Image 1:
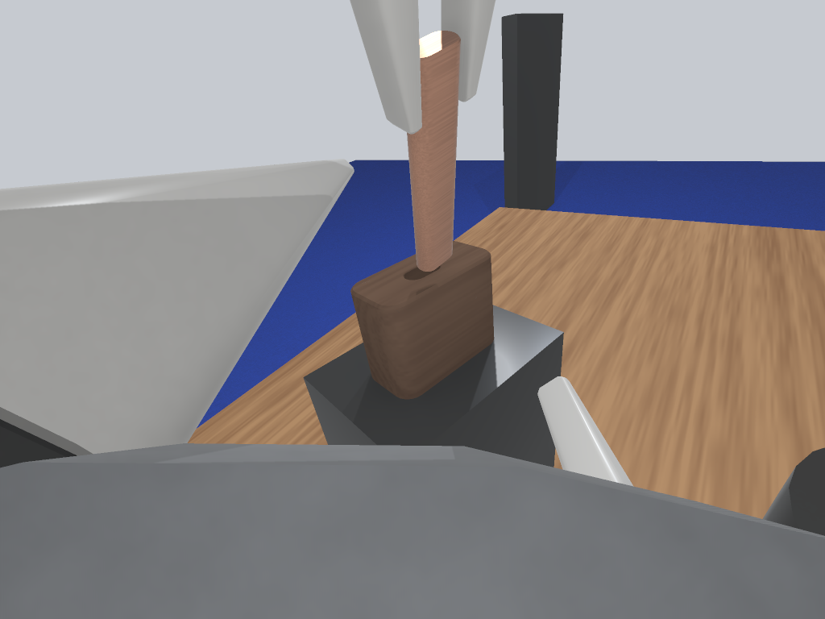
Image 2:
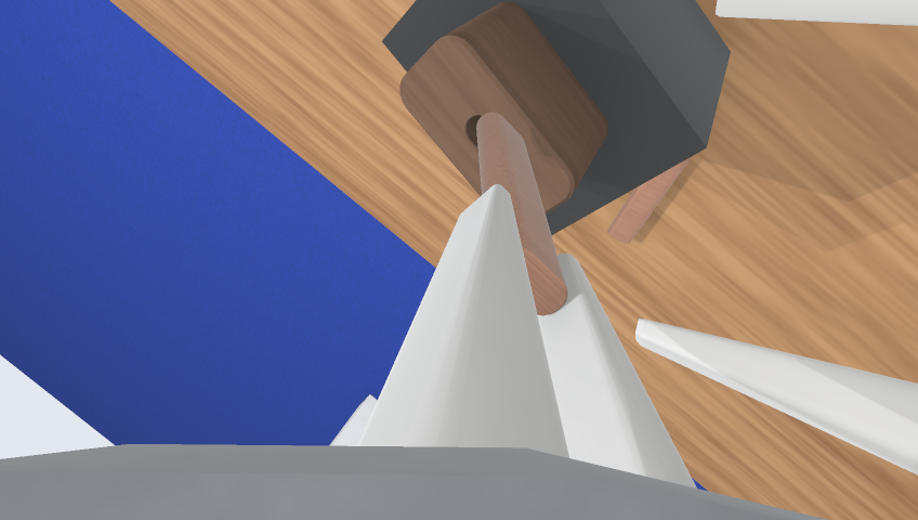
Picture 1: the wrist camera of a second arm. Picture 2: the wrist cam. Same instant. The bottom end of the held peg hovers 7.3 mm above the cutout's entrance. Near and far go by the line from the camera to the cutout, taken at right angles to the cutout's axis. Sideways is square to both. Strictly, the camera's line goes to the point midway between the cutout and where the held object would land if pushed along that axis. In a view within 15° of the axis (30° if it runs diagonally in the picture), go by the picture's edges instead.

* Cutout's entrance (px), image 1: x=422, y=270
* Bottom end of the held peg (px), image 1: x=434, y=258
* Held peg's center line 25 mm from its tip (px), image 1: x=433, y=202
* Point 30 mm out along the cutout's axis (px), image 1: x=411, y=190
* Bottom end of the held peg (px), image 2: x=500, y=136
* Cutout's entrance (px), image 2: x=488, y=141
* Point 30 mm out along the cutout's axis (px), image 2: x=439, y=191
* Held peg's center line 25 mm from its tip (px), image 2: x=508, y=174
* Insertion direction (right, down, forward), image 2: [0.42, -0.55, 0.73]
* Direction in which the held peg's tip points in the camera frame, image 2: [0.00, -0.52, 0.85]
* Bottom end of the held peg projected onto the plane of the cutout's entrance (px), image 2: x=510, y=125
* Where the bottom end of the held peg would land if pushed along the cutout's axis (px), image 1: x=436, y=276
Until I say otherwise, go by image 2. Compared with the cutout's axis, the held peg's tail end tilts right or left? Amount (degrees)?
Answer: Right, 15.7 degrees
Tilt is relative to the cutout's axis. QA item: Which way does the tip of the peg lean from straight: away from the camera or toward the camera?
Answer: The tip leans 20.2° away from the camera.
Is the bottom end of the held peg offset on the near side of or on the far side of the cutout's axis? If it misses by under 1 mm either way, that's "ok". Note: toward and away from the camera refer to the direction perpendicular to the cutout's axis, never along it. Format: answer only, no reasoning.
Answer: Near side
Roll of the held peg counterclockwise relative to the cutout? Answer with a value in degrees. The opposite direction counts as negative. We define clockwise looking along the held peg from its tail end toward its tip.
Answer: 0.0
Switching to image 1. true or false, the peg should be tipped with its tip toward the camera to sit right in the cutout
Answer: true
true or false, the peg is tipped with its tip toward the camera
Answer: false
